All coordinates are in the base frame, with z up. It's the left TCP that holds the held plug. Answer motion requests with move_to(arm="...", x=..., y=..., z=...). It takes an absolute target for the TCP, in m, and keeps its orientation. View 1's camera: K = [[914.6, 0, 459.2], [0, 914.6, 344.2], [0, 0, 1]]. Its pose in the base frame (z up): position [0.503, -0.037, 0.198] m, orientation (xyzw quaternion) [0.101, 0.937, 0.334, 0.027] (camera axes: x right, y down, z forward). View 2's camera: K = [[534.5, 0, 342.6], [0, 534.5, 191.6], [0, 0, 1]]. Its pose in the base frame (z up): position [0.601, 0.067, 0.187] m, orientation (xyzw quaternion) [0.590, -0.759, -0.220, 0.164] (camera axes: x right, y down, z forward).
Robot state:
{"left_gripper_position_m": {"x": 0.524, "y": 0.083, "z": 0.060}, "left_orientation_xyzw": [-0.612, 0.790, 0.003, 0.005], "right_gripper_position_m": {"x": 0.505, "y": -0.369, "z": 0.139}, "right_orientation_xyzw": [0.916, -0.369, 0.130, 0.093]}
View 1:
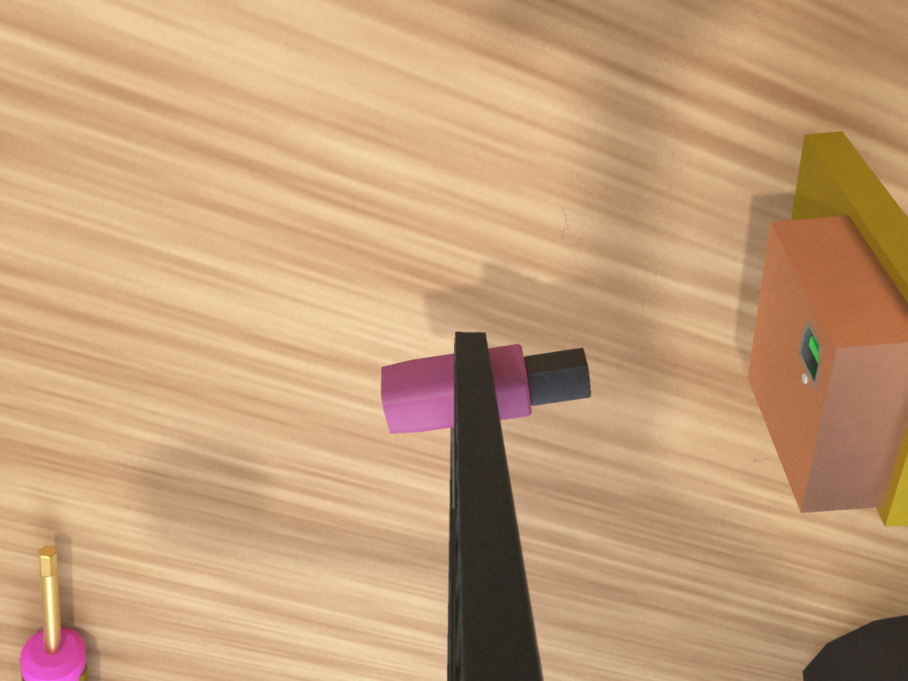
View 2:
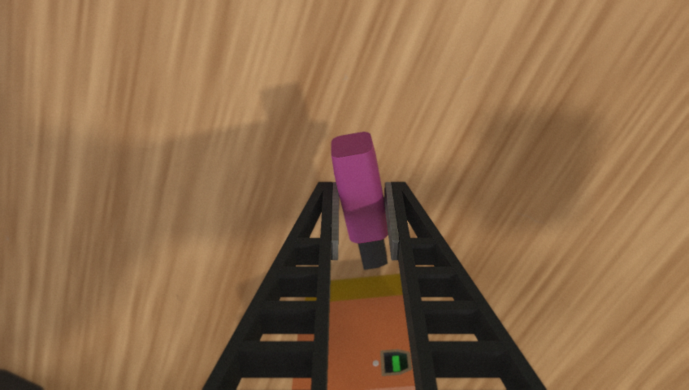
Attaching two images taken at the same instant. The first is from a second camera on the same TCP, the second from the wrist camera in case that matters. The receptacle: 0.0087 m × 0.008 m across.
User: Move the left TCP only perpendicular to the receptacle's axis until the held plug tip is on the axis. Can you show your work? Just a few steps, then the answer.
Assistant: Now at {"x": 0.524, "y": 0.083, "z": 0.060}
Move by {"x": 0.000, "y": -0.002, "z": 0.003}
x: 0.524 + 0.000 = 0.524
y: 0.083 - 0.002 = 0.081
z: 0.060 + 0.003 = 0.063
=> move_to(arm="left", x=0.524, y=0.081, z=0.063)

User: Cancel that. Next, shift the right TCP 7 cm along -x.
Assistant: move_to(arm="right", x=0.435, y=-0.369, z=0.139)
